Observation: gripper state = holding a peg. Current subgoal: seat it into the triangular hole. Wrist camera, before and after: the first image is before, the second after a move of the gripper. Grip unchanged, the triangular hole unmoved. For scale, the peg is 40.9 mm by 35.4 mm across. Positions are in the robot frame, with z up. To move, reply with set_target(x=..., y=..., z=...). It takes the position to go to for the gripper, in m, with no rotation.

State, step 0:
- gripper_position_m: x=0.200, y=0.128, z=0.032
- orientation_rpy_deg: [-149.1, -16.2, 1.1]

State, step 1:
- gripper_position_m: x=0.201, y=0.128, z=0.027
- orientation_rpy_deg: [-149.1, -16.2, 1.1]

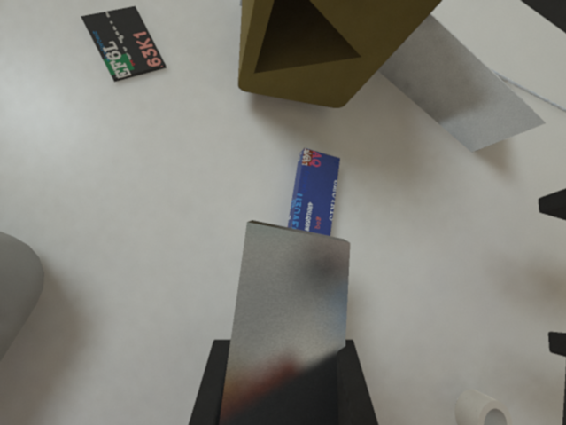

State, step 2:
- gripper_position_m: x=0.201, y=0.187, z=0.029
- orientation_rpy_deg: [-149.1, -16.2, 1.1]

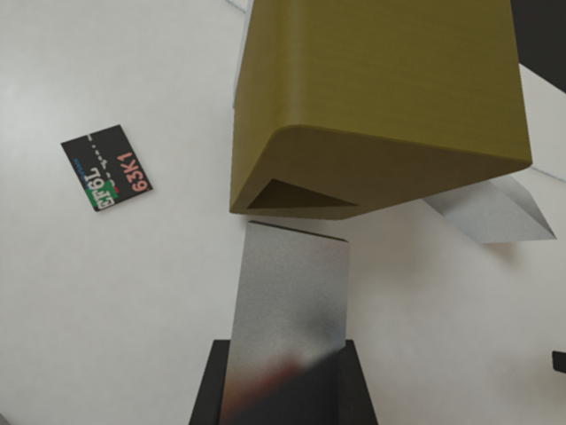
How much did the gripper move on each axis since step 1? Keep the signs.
x=0.000, y=0.059, z=0.002
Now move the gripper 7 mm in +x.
set_target(x=0.208, y=0.187, z=0.029)
